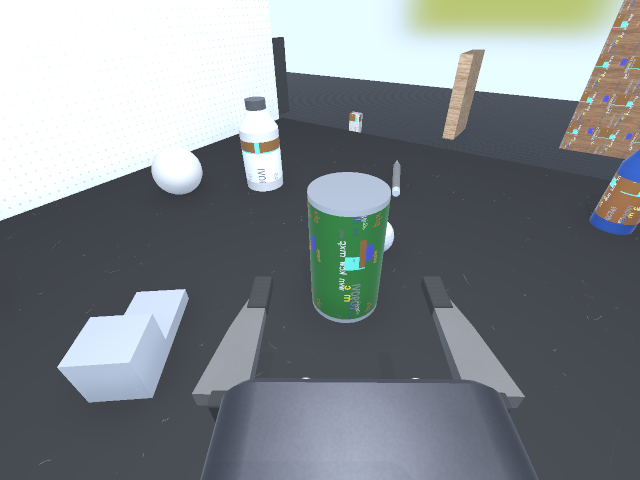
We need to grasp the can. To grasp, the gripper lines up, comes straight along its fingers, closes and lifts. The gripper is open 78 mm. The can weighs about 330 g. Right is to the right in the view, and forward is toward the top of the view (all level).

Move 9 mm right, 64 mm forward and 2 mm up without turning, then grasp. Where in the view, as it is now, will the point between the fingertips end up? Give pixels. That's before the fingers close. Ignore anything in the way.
(353, 213)

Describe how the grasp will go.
The fingers miss it, and close on air.

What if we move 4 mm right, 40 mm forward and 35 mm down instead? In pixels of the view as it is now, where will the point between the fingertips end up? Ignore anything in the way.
(346, 277)

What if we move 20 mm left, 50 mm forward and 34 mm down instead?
(313, 267)
